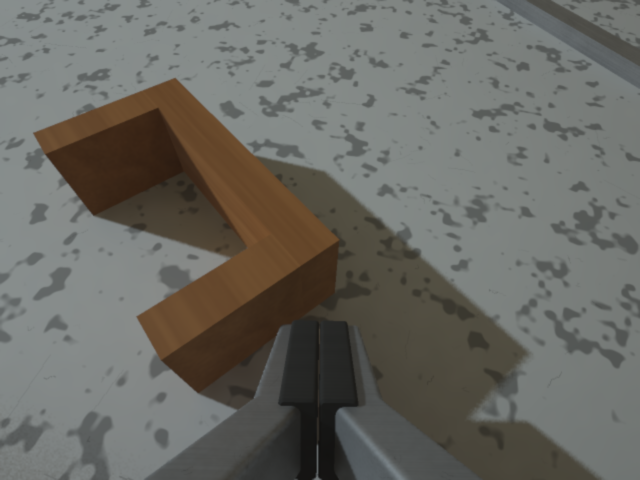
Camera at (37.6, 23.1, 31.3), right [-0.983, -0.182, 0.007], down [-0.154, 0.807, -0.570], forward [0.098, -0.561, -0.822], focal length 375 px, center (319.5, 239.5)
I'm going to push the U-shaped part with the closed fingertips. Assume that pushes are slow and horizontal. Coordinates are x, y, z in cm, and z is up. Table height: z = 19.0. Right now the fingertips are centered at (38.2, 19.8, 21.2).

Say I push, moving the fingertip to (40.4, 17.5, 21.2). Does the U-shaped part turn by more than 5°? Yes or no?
No

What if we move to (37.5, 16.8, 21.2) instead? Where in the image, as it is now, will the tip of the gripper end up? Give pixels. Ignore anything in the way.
(357, 261)

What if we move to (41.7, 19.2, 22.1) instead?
(196, 296)
